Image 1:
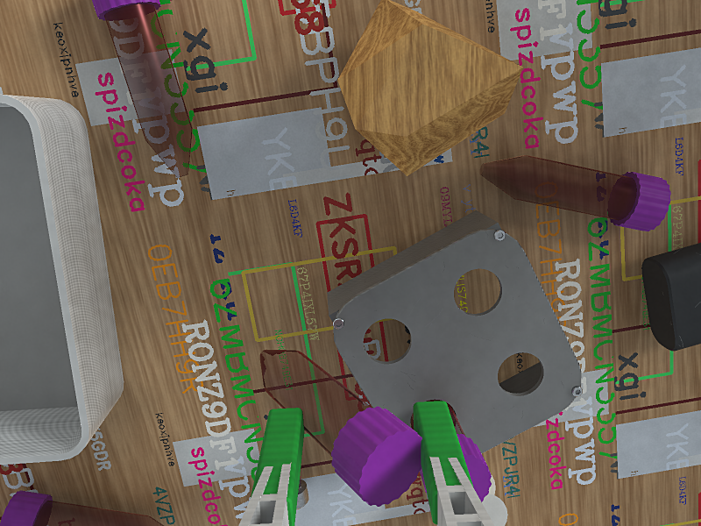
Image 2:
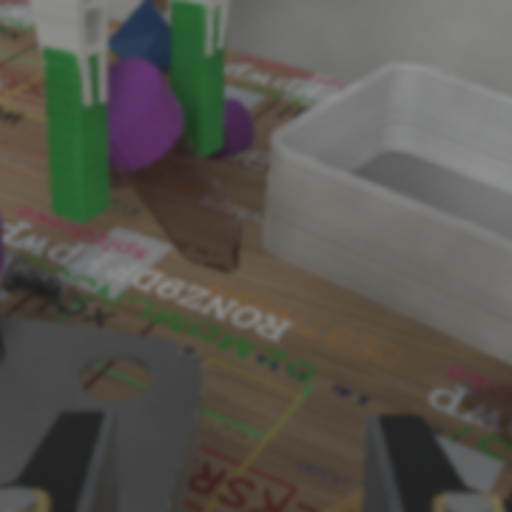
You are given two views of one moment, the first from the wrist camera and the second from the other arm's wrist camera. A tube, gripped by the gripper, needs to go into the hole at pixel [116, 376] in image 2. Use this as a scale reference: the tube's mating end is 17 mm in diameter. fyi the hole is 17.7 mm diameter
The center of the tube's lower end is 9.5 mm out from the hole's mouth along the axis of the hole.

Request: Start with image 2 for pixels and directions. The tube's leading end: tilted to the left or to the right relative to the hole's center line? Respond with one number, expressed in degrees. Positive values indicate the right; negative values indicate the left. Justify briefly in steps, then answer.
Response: Leading end at (230, 266)
50 mm back along its center line: (152, 151)
If it were straight, that would be at (242, 90)
The difference has a component of 88.2 px to the left
At about 4.4 px/mm, that's 88.2 / 4.4 = 20.0 mm
Its back end leans asin(20.0 / 50) = 24° that way, so its leading end points to the right
=> 24
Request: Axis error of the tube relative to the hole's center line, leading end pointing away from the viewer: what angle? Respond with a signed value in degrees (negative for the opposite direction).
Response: 22
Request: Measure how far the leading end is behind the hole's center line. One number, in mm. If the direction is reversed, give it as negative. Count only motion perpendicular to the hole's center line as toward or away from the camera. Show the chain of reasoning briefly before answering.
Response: Image 2: leading end at (230, 266), hole at (116, 376)
Image 1: leading end at (265, 355), hole at (387, 341)
Let g be the gap along the axis, d the offset away from image 2's camera, and s the offset to the right in image 2
s ≈ 27.4 mm
In image 2 it looks 27.7 mm out along the axis: 0.77 g + 0.64 d - 0.04 s = 27.7
In image 1 it looks -41.4 mm across the axis (right is positive): -0.93 d - 0.36 s = -41.4
Solving: g = 9.2 mm, d = 33.9 mm
=> 33.9
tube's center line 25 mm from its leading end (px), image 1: (302, 388)
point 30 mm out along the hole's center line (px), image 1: (399, 377)
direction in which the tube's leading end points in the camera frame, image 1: [-0.57, -0.28, 0.77]
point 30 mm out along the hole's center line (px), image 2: (115, 272)
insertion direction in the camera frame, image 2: [-0.06, 0.74, 0.67]
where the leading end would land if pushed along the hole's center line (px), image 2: (228, 296)
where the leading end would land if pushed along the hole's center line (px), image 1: (267, 344)
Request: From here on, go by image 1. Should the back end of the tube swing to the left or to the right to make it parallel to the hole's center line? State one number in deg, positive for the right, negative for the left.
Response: -31
